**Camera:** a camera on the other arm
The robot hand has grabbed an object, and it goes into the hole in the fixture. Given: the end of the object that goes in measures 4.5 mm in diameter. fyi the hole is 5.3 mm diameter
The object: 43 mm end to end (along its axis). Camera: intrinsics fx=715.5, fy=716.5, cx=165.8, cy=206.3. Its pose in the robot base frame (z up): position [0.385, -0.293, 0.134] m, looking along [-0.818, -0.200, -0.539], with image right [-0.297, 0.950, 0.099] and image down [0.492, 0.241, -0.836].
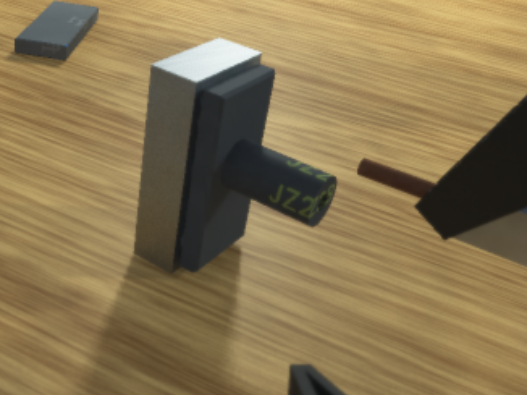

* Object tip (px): [361, 166]
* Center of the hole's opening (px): [323, 201]
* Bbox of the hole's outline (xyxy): [318, 192, 327, 210]
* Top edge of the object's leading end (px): [364, 158]
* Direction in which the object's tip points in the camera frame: [-0.78, -0.37, 0.51]
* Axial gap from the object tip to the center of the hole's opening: 8.4 mm
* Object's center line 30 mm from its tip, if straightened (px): [482, 215]
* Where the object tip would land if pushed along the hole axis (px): [330, 154]
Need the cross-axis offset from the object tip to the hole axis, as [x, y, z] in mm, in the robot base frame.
[-3.0, 1.1, -15.7]
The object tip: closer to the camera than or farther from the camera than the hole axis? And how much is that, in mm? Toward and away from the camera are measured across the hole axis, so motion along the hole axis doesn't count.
Closer, 10.6 mm
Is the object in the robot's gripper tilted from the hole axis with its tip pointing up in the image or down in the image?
Down
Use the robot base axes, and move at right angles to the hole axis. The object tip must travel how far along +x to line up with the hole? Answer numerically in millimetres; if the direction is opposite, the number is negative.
-3.0
